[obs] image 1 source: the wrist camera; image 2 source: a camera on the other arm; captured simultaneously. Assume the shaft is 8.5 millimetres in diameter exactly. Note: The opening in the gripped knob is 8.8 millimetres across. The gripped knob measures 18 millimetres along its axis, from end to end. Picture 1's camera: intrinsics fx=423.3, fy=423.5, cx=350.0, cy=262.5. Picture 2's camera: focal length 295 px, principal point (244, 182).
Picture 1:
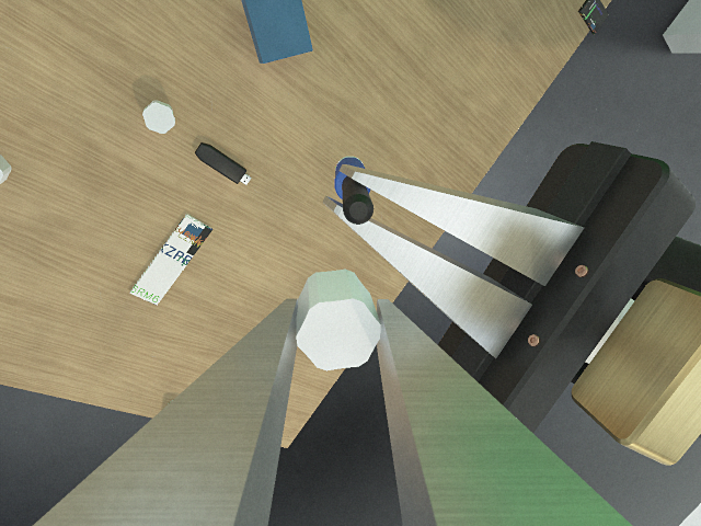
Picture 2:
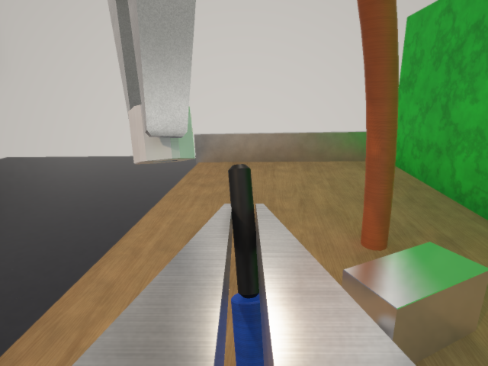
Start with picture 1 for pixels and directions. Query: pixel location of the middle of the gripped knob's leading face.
(333, 301)

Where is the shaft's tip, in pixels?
(358, 210)

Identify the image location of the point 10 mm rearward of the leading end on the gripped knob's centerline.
(336, 319)

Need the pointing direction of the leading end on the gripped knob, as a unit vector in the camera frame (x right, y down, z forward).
[-0.12, -0.38, 0.92]

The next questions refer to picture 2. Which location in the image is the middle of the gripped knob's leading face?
(165, 161)

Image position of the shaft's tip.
(238, 165)

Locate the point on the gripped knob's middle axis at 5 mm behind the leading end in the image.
(163, 147)

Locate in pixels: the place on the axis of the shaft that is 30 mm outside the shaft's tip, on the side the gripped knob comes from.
(232, 87)

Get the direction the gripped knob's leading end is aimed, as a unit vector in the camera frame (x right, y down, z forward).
[0.10, 0.99, 0.05]

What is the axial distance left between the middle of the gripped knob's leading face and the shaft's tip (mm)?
2.7 mm

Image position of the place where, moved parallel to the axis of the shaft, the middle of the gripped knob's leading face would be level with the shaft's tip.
(165, 169)

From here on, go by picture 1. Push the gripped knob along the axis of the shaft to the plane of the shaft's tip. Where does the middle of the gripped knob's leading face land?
(333, 297)

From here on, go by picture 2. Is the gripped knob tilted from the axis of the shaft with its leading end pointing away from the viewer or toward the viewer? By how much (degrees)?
away, 6°

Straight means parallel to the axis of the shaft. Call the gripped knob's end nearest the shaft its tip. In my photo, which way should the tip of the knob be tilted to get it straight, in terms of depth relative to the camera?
Toward the camera

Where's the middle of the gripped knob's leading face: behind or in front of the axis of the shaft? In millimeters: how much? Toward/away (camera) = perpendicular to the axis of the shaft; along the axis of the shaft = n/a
in front, 3.0 mm
